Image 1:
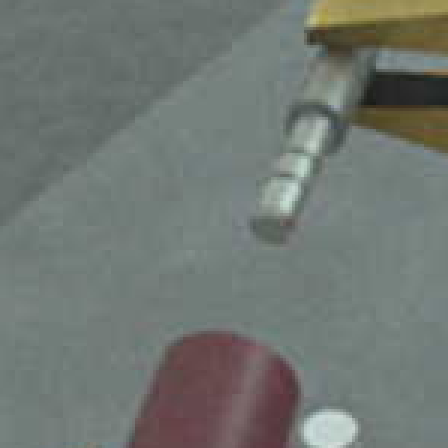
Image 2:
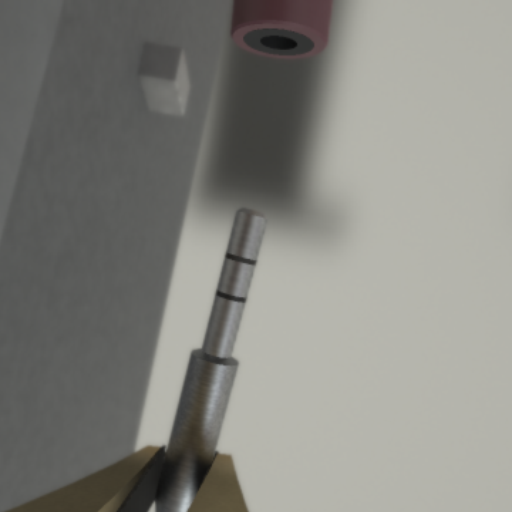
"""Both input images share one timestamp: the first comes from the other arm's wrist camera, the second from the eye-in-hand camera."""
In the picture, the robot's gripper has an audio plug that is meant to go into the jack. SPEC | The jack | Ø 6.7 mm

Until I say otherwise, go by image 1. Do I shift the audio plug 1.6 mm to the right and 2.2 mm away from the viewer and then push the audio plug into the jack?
No. That move goes the wrong way. Tilt the audio plug's tail end 2.9° to the left and 8.4° toward the viewer, pivoting on its tip. Shift the audio plug 1.6 mm to the right and 2.2 mm toward the viewer. Then slide it straight in.
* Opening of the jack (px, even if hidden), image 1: [230, 379]
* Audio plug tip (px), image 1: [269, 228]
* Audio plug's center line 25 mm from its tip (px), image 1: [308, 144]
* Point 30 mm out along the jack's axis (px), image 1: [286, 216]
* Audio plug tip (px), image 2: [253, 210]
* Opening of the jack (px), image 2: [278, 42]
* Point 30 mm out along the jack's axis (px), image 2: [260, 215]
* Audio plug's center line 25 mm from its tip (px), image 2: [221, 333]
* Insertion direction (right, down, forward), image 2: [0.10, -0.98, -0.19]
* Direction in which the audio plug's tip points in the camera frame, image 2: [0.26, -0.94, -0.21]
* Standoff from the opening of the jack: 29.0 mm
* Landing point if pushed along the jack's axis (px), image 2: [270, 46]
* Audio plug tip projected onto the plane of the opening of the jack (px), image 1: [214, 385]
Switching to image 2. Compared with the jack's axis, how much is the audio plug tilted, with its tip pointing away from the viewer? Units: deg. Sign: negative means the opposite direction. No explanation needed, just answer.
-0.9
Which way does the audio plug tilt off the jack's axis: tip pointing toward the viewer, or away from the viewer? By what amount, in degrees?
Toward, 0.9°
